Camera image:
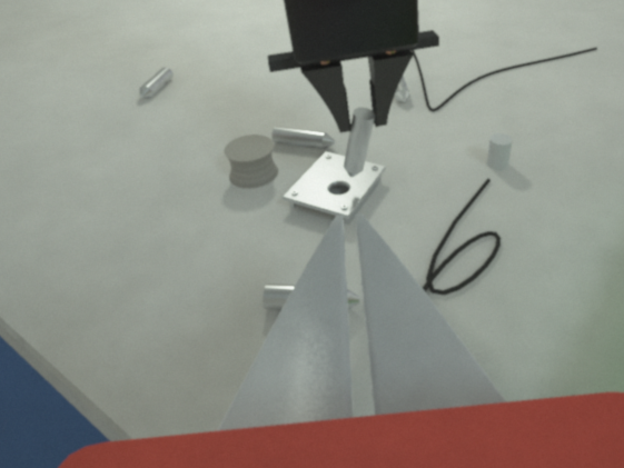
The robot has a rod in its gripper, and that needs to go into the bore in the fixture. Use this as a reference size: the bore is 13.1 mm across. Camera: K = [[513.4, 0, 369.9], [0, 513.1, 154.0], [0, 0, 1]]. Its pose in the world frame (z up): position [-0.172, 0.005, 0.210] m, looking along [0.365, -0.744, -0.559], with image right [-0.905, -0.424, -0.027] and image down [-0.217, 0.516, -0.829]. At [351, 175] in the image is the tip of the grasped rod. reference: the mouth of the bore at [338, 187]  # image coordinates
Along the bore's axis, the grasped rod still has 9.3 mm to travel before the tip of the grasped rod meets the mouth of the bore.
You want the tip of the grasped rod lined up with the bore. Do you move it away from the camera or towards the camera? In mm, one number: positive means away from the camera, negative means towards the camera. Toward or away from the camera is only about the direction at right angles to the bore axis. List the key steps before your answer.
Tip at [351, 175], bore at [338, 187]
Gap along the axis ≈ 9.3 mm
Pushed straight in, it lands at [352, 187]
Its miss has a component of 0.9 px towards the camera
Scale that way ≈ 0.96 px/mm
Offset = 0.9 / 0.96 = 0.9 mm
Final answer: 0.9

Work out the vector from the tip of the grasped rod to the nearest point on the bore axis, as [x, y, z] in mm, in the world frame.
[7.8, 3.4, 0.0]

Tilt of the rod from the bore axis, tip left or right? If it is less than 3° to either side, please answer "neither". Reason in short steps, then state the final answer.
Tip at [351, 175]
30 mm back along its center line: [359, 138]
If it were straight, that would be at [349, 135]
The difference has a component of 9.9 px right
At about 1.69 px/mm, that's 9.9 / 1.69 = 5.9 mm
Its rear end leans asin(5.9 / 30) = 11° that way, so its tip points left
Final answer: left

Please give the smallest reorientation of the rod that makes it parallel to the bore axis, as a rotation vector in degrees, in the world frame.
[-1, 13, 0]

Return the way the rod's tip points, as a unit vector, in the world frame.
[0.22, 0.01, -0.98]

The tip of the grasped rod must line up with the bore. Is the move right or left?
left

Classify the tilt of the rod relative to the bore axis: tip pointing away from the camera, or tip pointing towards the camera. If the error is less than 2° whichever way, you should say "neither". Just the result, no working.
away

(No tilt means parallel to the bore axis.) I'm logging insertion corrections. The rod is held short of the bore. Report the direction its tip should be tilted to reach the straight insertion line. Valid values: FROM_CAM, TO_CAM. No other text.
TO_CAM

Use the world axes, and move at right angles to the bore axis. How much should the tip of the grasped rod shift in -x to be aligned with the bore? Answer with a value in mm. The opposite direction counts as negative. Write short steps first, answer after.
Move right ≈ -8.5 mm, along [-0.87, -0.50, 0.00]
Move away from the camera ≈ 1.0 mm, along [0.50, -0.87, 0.00]
x: -8.5 × -0.87 + 1.0 × 0.5 = 7.9 mm
Final answer: -7.9
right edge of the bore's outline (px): [349, 186]
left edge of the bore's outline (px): [328, 188]
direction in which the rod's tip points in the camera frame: [-0.18, 0.77, 0.61]
